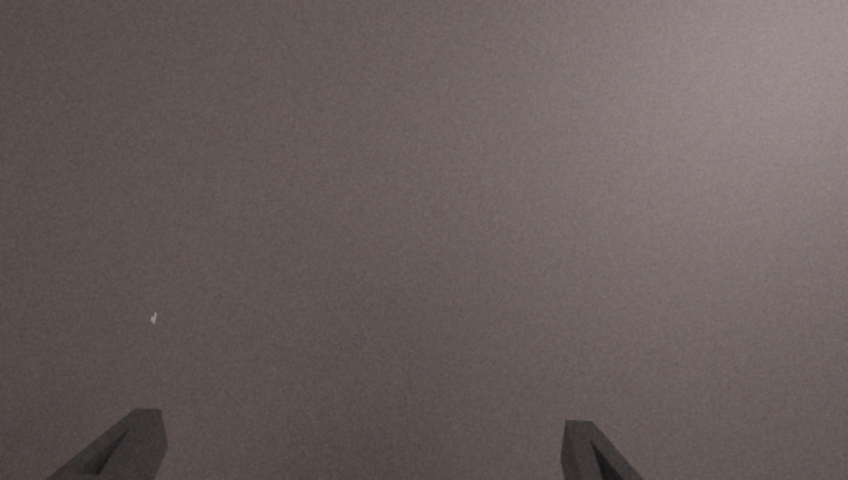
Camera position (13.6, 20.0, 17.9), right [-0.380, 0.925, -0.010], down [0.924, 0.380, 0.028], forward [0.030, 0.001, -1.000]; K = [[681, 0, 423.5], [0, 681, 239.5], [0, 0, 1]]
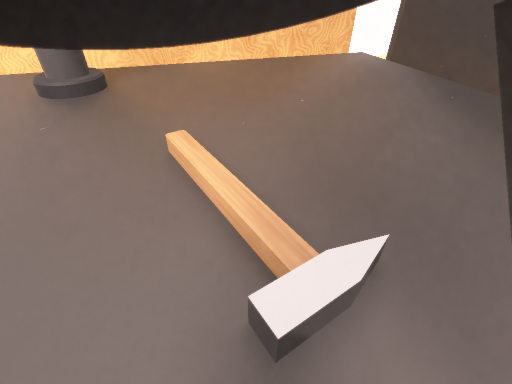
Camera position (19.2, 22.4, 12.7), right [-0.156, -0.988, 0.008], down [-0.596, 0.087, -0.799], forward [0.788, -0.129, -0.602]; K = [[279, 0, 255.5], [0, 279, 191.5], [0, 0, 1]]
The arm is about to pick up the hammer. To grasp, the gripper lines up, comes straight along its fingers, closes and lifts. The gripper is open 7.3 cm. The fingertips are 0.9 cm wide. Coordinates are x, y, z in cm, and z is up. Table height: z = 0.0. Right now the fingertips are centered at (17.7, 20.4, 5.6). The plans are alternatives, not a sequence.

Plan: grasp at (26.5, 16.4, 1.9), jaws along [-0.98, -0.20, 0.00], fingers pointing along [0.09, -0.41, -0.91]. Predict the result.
It's held firmly, and lifts cleanly.

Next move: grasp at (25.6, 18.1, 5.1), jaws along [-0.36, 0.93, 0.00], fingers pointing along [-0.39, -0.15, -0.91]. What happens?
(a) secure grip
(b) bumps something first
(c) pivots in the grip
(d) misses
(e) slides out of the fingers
d
